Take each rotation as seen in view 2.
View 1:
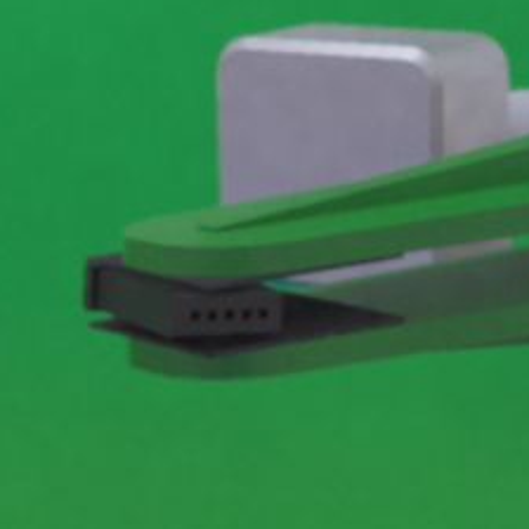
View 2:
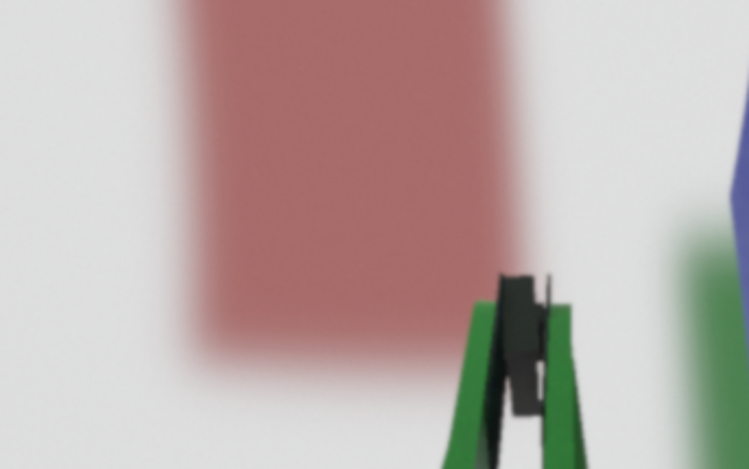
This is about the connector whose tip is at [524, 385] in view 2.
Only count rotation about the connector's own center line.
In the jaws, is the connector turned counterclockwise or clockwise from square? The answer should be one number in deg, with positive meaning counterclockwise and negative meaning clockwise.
+5
